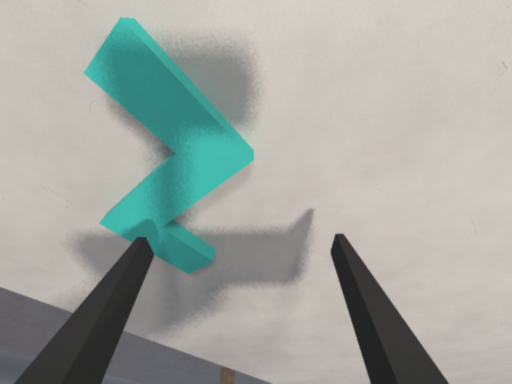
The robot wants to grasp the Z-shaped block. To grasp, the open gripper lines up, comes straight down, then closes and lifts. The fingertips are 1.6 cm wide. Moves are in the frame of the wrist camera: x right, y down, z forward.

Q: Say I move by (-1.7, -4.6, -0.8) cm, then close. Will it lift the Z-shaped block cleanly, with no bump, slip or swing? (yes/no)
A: yes

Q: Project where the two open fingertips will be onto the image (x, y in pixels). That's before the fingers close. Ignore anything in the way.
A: (106, 153) and (301, 148)

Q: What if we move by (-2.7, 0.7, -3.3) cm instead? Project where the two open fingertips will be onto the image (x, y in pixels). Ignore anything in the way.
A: (33, 286) and (290, 282)

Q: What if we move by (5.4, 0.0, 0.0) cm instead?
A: (254, 245) and (438, 242)

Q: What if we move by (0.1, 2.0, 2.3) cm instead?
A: (169, 269) and (321, 266)

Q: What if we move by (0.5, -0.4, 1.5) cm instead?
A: (171, 232) and (332, 230)
